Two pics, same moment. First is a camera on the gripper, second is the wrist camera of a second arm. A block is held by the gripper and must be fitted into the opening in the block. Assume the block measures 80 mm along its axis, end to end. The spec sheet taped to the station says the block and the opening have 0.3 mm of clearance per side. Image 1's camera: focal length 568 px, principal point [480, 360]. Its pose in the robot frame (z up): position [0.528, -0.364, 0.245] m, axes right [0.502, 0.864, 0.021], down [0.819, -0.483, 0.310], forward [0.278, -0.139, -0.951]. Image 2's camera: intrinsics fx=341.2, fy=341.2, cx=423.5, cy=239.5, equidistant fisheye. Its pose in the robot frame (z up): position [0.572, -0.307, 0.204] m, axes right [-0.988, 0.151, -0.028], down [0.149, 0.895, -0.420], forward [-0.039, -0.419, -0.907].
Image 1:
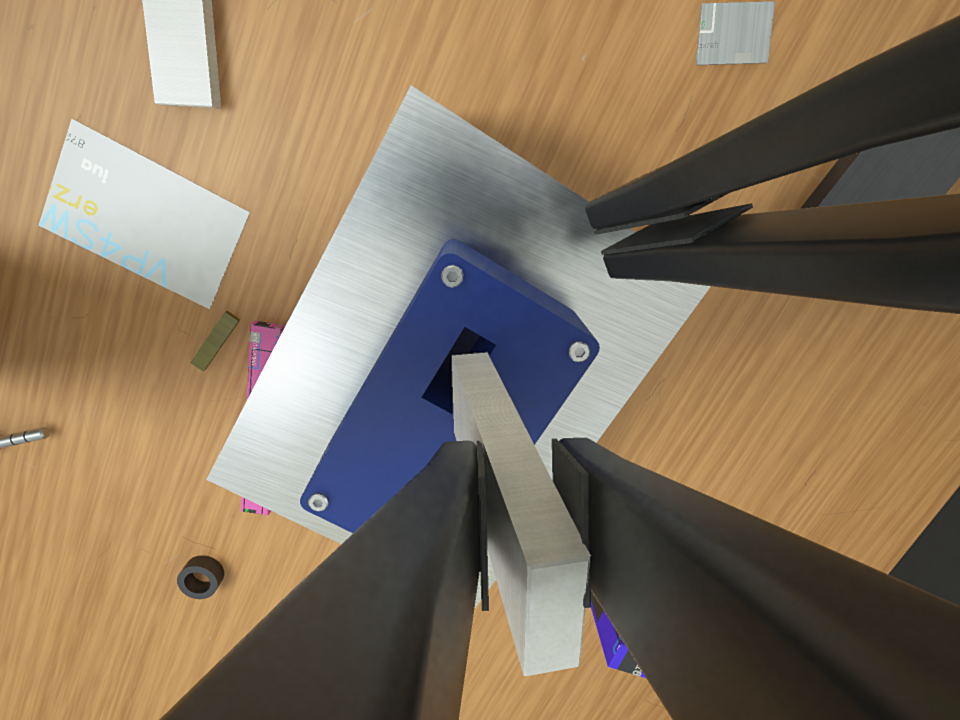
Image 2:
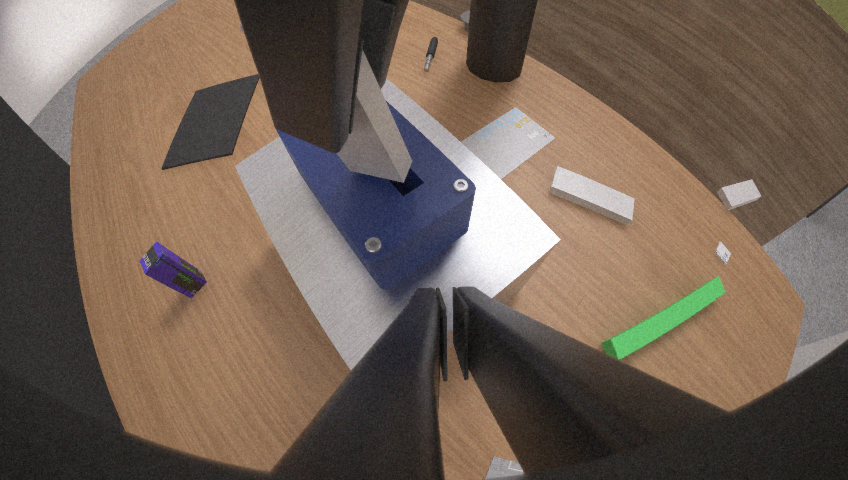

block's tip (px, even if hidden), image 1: [469, 392]
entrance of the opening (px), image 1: [458, 371]
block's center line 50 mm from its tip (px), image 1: [511, 502]
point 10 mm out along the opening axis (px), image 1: [457, 383]
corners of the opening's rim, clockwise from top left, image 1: [464, 326], [496, 344], [452, 414], [421, 397]
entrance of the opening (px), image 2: [396, 170]
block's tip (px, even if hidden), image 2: [380, 166]
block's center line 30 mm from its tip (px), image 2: [354, 123]
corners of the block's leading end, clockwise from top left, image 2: [360, 152], [411, 162], [403, 181], [352, 170]
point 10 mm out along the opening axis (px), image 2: [393, 155]
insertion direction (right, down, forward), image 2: [0.03, 0.42, 0.91]
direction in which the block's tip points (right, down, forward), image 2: [0.19, 0.30, 0.93]
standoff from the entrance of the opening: 0.0045 m
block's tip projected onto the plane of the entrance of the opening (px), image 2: [382, 173]
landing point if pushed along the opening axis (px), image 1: [469, 387]
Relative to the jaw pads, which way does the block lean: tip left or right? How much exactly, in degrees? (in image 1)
left, 9.6°
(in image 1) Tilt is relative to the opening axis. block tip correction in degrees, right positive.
9.9
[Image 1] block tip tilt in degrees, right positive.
-9.9
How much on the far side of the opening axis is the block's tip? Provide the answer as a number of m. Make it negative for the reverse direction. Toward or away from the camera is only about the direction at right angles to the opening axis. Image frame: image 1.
0.0047
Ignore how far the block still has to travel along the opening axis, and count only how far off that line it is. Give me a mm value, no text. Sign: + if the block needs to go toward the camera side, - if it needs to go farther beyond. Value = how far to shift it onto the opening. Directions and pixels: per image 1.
4.7
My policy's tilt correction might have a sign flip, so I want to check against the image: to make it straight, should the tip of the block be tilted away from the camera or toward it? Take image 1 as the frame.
The tip should be tilted away from the camera.
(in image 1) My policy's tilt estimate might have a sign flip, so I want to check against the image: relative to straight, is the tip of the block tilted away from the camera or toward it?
The tip is tilted toward the camera.
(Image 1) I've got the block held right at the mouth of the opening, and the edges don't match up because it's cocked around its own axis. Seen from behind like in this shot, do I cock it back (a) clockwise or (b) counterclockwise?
a
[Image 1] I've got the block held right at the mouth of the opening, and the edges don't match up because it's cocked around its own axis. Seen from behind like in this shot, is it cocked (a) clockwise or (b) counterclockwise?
b
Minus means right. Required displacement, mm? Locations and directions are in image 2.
-5.9 mm
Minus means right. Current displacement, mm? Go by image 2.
5.9 mm
